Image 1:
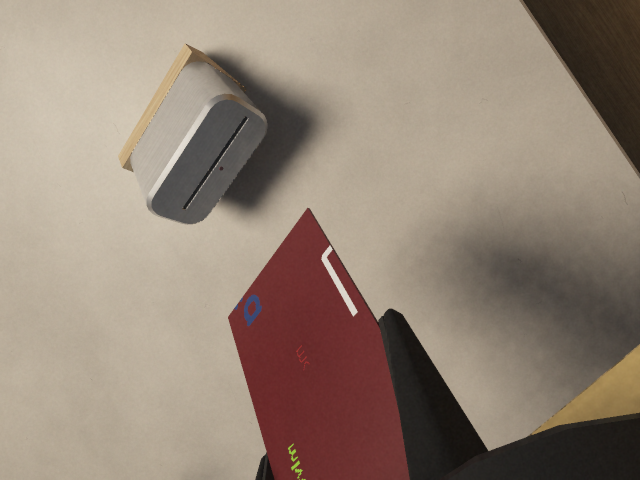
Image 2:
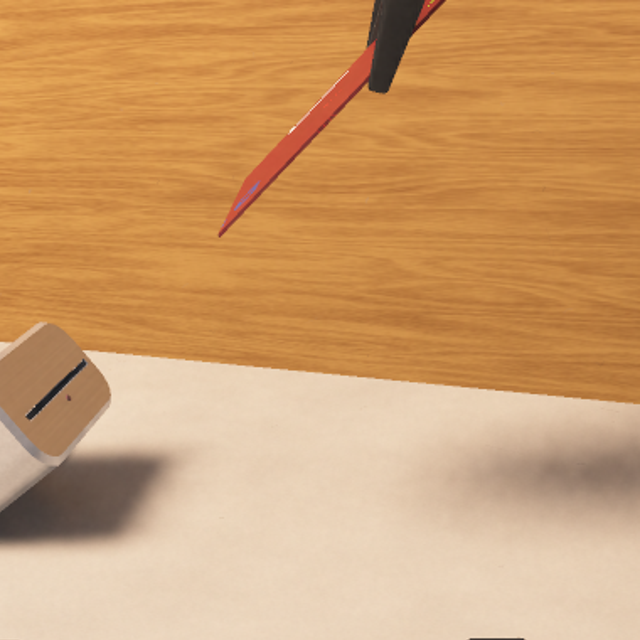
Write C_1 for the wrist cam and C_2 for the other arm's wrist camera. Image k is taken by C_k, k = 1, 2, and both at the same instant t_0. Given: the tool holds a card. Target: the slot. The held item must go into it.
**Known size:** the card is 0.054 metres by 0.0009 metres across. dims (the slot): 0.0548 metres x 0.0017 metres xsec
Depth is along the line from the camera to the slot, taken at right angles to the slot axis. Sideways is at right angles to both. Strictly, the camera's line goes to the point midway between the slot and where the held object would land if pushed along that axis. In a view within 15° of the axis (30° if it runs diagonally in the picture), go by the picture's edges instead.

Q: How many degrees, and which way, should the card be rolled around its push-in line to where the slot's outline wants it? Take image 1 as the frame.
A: 6.2° clockwise.
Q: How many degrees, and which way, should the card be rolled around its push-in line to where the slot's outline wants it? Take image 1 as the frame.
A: 6.2° clockwise.
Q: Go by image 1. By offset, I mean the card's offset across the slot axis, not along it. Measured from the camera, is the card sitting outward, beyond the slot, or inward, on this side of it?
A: Inward
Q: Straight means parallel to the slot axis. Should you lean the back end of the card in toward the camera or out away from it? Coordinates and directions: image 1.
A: away
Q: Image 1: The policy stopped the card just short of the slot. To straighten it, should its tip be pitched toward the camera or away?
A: Its tip should be pitched toward the camera.
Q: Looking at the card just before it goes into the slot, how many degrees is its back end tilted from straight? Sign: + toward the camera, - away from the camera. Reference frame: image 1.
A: +3.5°
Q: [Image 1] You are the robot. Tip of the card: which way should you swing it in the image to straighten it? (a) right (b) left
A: b
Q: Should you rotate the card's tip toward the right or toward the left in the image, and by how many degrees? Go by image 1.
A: Toward the left, 6.1°
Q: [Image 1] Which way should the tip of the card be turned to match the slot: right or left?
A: Left
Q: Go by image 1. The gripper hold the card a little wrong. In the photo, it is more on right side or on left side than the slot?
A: Left side
